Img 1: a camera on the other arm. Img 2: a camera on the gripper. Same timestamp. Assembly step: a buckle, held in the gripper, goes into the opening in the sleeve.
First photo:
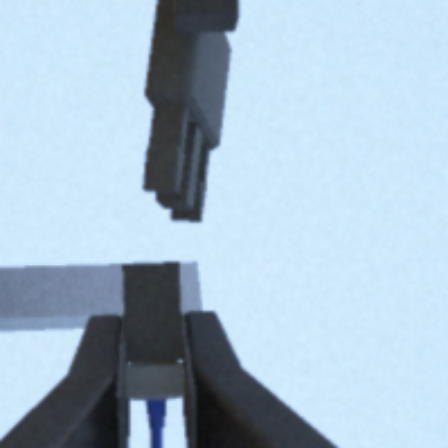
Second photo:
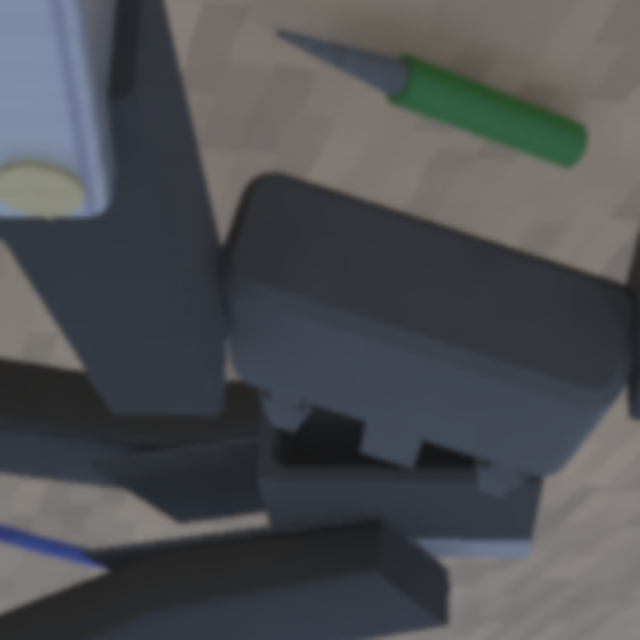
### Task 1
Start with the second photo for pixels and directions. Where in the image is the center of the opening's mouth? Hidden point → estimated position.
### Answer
[401, 434]
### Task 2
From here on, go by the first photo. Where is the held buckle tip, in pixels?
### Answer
[173, 206]
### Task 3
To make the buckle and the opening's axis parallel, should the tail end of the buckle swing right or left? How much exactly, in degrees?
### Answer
9° left
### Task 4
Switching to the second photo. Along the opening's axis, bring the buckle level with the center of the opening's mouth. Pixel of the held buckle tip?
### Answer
[398, 478]
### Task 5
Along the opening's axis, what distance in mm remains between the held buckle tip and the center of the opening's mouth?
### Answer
12.1 mm
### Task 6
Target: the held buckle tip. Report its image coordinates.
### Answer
[396, 429]
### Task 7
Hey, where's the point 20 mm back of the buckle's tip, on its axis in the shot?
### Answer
[412, 367]
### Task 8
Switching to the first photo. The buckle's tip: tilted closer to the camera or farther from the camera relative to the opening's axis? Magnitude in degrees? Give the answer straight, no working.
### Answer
5° closer
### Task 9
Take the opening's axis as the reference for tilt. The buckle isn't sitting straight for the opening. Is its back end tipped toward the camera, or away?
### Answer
Away
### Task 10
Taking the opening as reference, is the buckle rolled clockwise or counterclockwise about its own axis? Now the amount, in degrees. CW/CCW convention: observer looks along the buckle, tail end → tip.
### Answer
16° clockwise
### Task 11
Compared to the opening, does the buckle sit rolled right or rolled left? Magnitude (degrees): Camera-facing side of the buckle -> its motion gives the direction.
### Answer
16° left
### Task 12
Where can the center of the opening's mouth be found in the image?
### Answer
[151, 270]
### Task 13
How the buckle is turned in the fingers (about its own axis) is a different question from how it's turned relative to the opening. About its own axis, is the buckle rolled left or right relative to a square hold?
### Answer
Left
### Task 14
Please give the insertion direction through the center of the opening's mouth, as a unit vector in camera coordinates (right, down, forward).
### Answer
[0.04, 1.00, -0.06]
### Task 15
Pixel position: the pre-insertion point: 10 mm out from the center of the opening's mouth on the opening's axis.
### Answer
[149, 218]
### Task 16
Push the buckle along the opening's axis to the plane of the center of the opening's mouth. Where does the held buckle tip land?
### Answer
[176, 269]
